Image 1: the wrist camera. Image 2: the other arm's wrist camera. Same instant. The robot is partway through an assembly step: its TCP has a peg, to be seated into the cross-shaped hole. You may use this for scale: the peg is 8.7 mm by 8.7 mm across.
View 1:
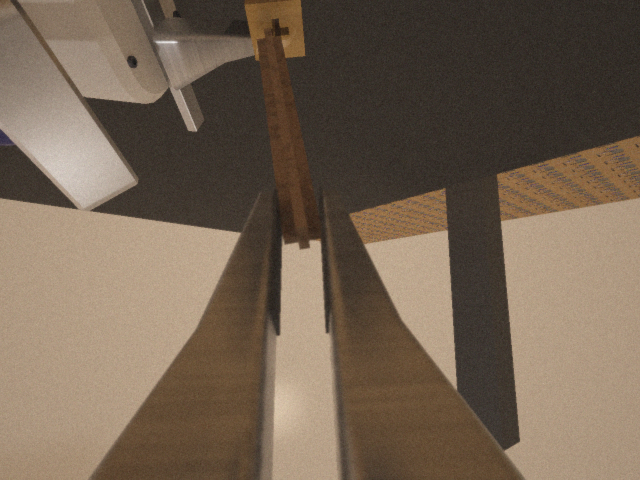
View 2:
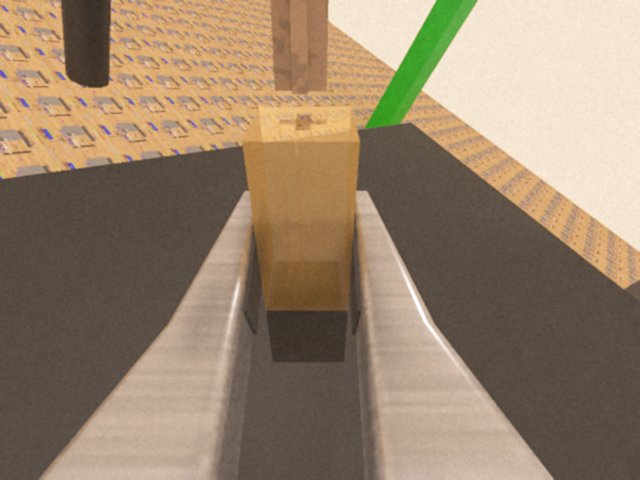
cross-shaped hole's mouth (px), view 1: (276, 32)
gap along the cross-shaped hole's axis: 6.4 mm

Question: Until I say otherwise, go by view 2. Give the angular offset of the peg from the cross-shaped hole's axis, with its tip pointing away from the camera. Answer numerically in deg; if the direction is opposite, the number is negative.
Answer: -5
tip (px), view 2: (301, 90)
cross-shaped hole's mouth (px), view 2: (303, 122)
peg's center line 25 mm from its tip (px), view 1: (276, 80)
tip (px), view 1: (269, 41)
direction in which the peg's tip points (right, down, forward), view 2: [-0.02, 0.85, 0.53]
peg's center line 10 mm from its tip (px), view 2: (300, 20)
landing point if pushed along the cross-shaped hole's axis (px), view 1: (269, 32)
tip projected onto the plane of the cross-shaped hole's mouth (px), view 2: (302, 127)

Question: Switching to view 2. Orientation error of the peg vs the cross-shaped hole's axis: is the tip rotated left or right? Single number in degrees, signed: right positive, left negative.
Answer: -1

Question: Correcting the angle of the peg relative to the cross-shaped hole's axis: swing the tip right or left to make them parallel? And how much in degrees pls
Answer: 1 deg right

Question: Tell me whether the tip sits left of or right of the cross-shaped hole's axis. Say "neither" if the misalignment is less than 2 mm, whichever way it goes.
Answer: neither

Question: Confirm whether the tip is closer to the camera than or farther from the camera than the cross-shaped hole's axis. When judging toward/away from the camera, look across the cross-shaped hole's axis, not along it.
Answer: closer

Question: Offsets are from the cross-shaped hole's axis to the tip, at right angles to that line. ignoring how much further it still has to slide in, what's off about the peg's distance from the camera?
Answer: it's too close

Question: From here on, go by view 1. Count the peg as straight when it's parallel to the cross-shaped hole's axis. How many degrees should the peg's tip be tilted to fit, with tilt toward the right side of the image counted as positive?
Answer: 5°

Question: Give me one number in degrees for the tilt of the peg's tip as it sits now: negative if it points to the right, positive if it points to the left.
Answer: +5°
